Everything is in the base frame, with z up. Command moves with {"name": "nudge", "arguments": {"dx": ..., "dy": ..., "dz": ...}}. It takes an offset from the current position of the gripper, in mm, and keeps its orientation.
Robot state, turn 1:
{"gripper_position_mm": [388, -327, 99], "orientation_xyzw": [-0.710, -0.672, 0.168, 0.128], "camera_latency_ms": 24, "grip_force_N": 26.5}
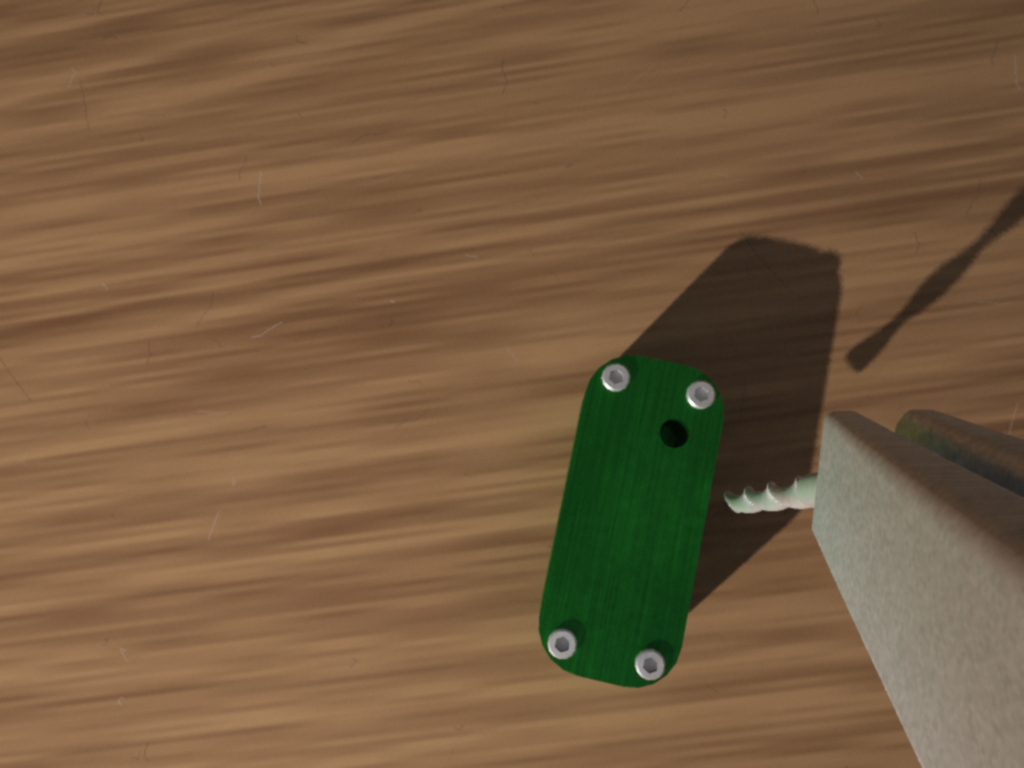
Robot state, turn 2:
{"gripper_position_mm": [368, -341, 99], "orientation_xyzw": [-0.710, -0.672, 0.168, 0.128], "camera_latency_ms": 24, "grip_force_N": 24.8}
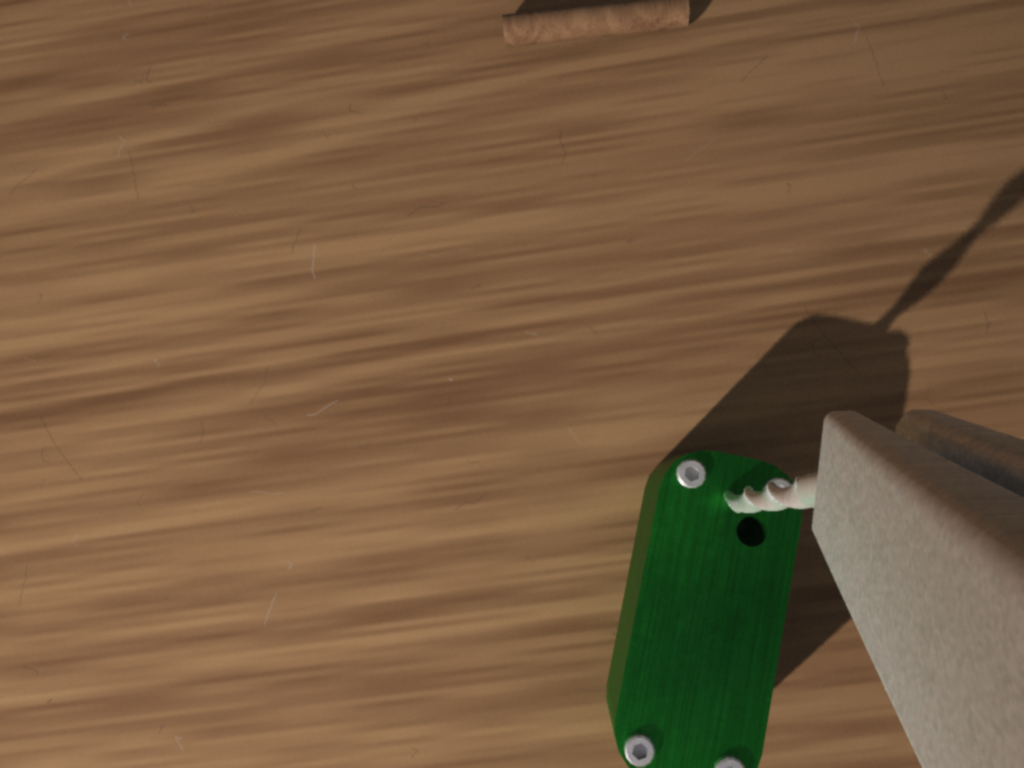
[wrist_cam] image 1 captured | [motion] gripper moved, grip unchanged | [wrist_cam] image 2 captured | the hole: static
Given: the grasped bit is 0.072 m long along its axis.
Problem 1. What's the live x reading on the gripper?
368 mm

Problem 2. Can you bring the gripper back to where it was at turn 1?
{"name": "nudge", "arguments": {"dx": 20, "dy": 14, "dz": 0}}
